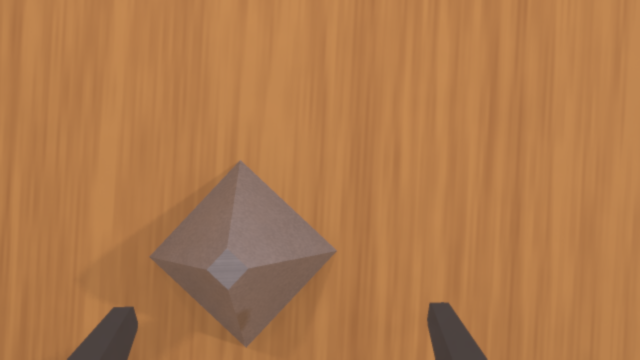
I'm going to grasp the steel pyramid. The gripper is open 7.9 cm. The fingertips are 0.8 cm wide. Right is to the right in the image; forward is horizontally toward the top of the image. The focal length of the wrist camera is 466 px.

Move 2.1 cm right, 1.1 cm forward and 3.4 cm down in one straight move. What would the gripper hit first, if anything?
The steel pyramid

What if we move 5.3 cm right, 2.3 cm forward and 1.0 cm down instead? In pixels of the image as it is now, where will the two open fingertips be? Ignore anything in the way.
(329, 226) and (599, 223)

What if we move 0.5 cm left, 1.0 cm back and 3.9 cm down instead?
(164, 311) and (387, 308)

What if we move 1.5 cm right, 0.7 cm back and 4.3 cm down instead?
(224, 299) and (442, 295)

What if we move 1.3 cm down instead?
(152, 302) and (417, 298)
